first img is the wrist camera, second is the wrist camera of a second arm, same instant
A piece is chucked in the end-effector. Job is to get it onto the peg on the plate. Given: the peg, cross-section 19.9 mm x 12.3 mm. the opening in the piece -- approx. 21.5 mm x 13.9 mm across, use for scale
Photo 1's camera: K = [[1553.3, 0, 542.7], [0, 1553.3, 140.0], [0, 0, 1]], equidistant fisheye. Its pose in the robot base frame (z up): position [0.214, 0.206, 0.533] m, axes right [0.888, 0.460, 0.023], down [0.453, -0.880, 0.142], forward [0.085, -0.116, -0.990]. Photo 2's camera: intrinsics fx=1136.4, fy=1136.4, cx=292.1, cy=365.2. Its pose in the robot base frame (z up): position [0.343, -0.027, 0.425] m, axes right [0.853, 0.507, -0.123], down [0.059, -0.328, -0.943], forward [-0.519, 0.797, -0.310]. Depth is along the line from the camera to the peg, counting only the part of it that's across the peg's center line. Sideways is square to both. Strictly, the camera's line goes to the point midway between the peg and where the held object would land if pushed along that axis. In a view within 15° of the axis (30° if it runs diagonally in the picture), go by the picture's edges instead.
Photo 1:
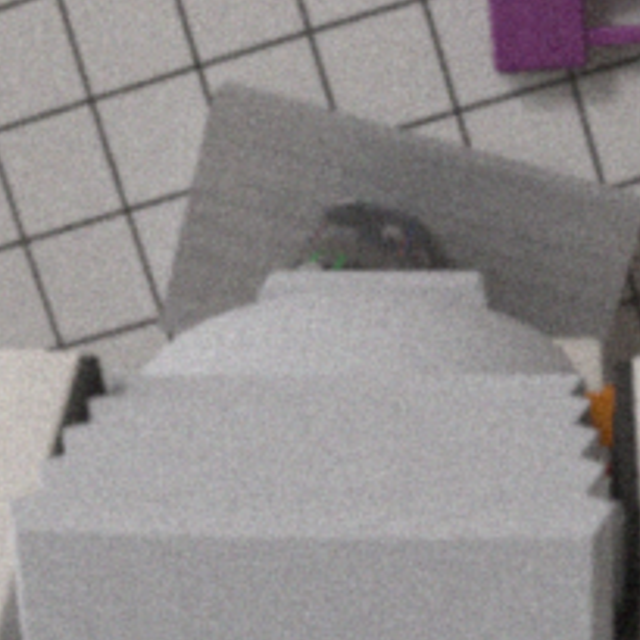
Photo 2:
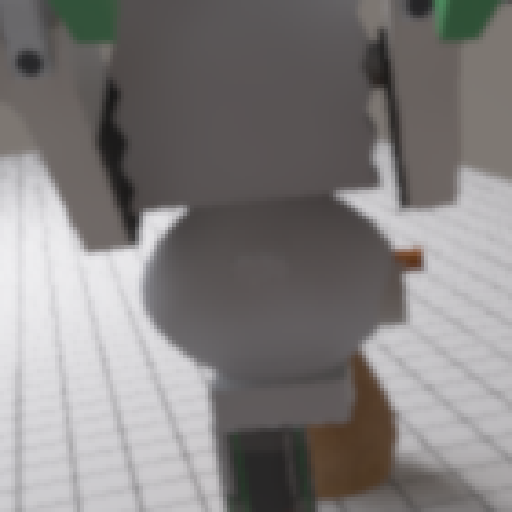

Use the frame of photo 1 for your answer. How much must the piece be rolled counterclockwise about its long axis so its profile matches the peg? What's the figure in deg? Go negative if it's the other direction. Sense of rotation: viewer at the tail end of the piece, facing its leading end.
-16
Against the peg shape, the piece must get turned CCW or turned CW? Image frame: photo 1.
CW
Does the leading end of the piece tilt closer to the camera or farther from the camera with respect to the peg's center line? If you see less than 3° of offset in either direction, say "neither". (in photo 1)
neither
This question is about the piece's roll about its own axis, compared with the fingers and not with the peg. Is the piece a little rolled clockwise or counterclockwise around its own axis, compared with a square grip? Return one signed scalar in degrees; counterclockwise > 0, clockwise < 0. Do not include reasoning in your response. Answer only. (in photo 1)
0
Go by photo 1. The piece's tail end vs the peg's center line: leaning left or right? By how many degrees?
right, 1°
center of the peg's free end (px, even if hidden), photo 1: [332, 342]
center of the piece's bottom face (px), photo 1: [377, 347]
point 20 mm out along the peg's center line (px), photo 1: [313, 389]
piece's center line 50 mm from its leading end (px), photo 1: [341, 490]
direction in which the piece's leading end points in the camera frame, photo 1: [-0.03, -0.14, 0.99]
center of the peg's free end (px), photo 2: [257, 420]
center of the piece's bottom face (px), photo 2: [284, 409]
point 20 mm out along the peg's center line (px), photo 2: [244, 325]
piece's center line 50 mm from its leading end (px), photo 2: [254, 161]
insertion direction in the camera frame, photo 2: [0.12, 0.94, 0.31]
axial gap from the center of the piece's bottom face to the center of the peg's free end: 2 mm
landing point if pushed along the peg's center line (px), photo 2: [286, 417]
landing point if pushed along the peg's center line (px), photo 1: [378, 343]
